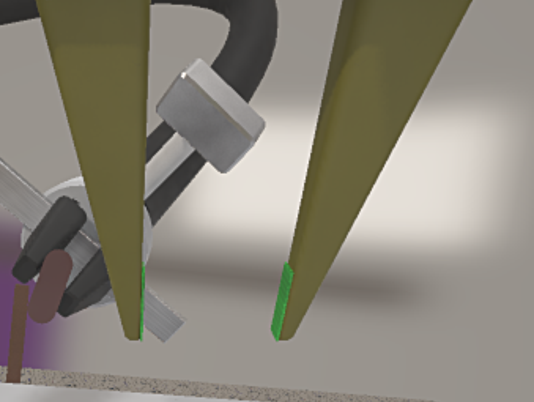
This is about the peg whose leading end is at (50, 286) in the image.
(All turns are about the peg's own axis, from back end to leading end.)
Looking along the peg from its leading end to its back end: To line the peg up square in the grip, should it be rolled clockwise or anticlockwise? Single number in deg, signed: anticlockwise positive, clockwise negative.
-19.4

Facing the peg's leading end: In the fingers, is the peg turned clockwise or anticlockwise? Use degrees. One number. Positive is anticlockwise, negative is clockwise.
19.4

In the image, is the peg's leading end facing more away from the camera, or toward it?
Toward

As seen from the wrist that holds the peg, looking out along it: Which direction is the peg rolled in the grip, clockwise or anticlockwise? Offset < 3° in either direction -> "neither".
Clockwise
